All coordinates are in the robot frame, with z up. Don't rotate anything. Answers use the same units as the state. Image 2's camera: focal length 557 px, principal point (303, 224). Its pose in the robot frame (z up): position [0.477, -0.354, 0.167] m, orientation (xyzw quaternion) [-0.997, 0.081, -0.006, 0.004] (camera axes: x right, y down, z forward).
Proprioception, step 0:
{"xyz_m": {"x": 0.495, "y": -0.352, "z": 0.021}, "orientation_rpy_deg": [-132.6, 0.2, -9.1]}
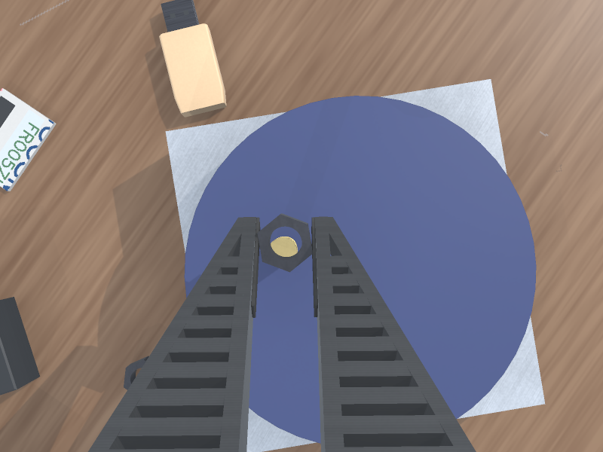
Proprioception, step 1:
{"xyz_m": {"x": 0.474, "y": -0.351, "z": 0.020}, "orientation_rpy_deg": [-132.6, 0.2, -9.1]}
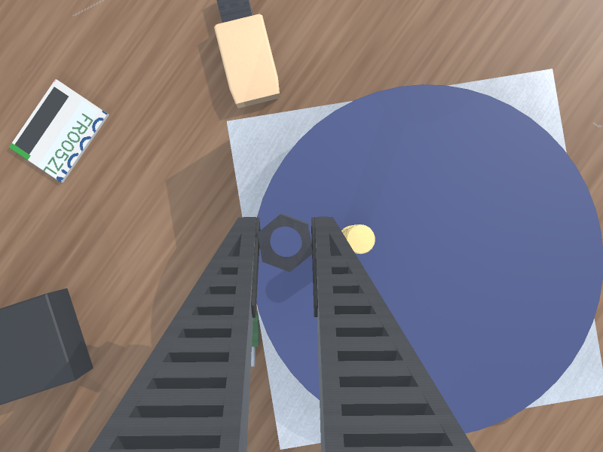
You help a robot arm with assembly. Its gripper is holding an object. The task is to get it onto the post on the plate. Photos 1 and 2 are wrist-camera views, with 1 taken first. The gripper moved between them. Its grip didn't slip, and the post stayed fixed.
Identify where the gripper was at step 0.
{"x": 0.495, "y": -0.352, "z": 0.021}
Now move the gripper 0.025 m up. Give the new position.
{"x": 0.474, "y": -0.351, "z": 0.045}
